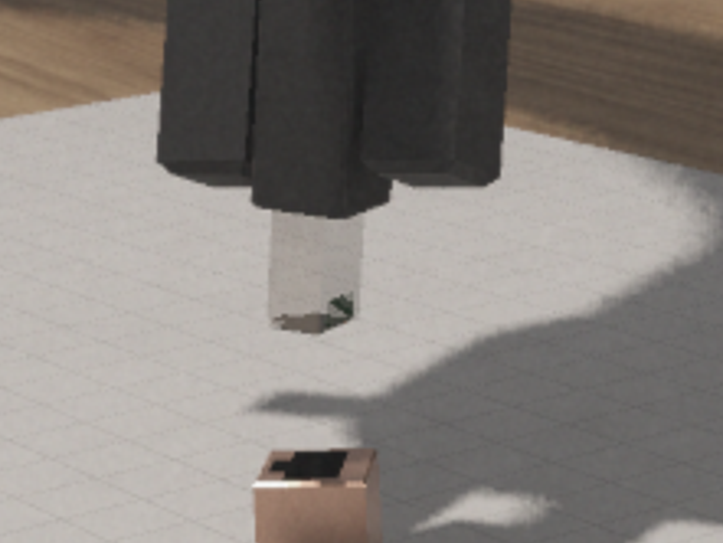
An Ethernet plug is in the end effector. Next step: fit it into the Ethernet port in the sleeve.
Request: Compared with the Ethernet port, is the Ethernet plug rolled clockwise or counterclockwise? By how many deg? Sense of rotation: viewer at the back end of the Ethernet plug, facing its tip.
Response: 19 deg clockwise

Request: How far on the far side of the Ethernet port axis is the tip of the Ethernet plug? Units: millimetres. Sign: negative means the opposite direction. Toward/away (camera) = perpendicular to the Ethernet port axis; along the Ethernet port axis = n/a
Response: 3.4

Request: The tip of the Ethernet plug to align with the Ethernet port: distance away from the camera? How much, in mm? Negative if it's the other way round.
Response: -3.4

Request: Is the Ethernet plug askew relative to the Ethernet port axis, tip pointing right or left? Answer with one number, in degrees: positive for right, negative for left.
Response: -6

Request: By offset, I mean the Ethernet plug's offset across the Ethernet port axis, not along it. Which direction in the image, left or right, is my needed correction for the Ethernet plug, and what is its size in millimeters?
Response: Left, 0.8 mm
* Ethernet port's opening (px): [316, 465]
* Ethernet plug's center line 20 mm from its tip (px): [323, 165]
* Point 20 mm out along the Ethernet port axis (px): [307, 310]
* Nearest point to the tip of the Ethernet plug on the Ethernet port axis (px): [308, 330]
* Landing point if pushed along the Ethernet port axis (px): [322, 457]
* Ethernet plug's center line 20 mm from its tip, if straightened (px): [306, 166]
